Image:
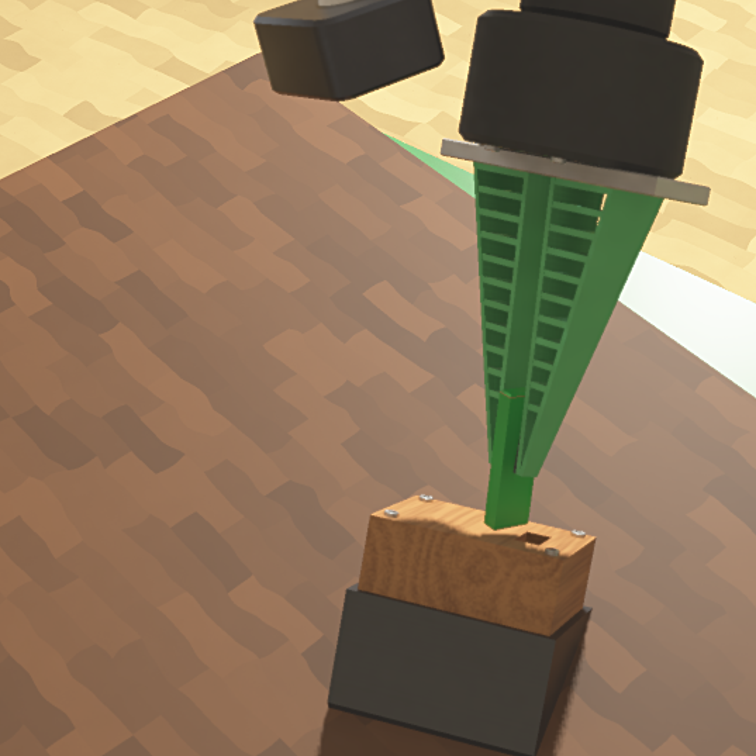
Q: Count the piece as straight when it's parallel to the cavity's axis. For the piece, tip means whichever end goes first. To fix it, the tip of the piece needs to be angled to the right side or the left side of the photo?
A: It needs to be angled to the left side.
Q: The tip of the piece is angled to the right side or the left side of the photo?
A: It is angled to the right side.
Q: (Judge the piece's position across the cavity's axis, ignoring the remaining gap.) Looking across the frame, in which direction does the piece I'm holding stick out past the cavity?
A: To the left.
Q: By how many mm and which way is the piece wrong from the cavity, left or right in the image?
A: 10 mm left
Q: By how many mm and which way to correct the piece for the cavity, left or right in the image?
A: 10 mm right
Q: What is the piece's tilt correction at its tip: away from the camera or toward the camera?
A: The tip needs 12° toward the camera.
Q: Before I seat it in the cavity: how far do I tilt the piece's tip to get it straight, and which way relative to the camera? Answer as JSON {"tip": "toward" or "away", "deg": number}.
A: {"tip": "toward", "deg": 12}
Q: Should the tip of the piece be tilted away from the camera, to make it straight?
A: No
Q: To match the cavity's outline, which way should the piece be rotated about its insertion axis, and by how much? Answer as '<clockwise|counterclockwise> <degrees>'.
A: counterclockwise 36
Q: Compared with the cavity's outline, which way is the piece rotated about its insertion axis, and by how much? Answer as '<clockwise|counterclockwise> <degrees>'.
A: clockwise 36
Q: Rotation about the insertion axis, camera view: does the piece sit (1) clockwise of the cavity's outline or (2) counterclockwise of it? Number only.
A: 1
